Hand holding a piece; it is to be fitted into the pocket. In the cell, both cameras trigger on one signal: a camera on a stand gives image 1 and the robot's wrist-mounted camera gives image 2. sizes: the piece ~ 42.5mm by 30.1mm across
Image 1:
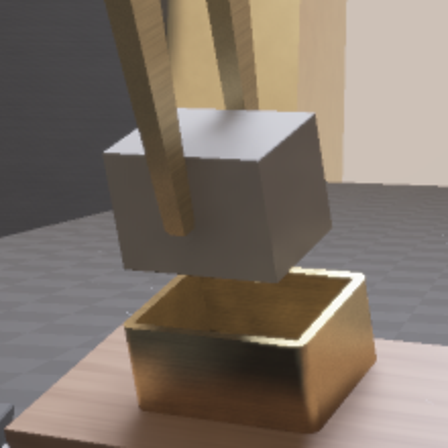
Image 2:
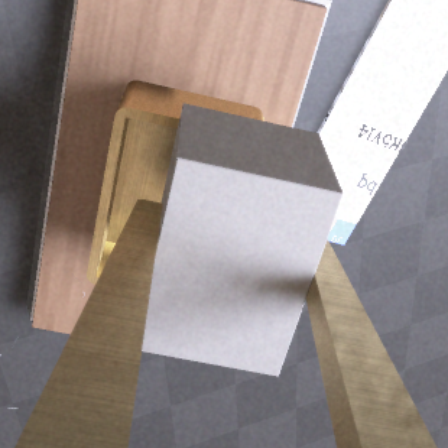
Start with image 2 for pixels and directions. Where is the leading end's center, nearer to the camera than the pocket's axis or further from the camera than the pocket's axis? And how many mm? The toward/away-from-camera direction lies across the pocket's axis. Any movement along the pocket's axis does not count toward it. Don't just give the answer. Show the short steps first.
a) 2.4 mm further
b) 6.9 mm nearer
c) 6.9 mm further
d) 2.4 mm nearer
Image 2: leading end at (228, 204), pocket at (173, 214)
Image 1: leading end at (229, 249), pocket at (245, 300)
Let g be the gap along the axis, d the offset away from image 2's camera, and s the offset to the right in image 2
s ≈ 12.7 mm
In image 2 it looks -3.8 mm out along the axis: 0.46 g + 0.88 d - 0.08 s = -3.8
In image 1 it looks 12.7 mm out along the axis: 0.9 g - 0.16 d + 0.4 s = 12.7
Solving: g = 7.2 mm, d = -6.9 mm
=> b

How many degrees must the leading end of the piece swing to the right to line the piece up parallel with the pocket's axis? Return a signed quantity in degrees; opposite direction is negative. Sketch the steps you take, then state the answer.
Leading end at (228, 204)
30 mm back along its center line: (231, 274)
If it were straight, that would be at (231, 274)
The difference has a component of 0.0 px to the left
At about 5.29 px/mm, that's 0.0 / 5.29 = 0.0 mm
Its back end leans asin(0.0 / 30) = 0° that way
=> 0

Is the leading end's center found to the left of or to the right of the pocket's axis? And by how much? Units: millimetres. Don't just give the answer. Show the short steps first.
Leading end at (228, 204), pocket at (173, 214)
Gap along the axis ≈ 7.2 mm
Pushed straight in, it lands at (227, 190)
Its miss has a component of 52.9 px to the right
Scale that way ≈ 4.16 px/mm
Offset = 52.9 / 4.16 = 12.7 mm
=> Right, 12.7 mm
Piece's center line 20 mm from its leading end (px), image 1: (216, 173)
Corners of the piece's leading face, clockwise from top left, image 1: (124, 269), (185, 218), (332, 228), (277, 284)
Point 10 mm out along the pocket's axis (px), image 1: (238, 261)
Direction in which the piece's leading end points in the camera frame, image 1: [0.15, 0.96, 0.24]
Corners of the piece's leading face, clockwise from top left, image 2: (183, 102), (318, 133), (267, 292), (146, 268)
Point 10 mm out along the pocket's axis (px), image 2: (171, 235)
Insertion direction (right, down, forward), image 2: [0.00, -0.45, 0.89]
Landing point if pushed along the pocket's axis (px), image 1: (233, 276)

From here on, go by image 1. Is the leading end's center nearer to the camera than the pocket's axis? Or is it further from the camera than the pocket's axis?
Further
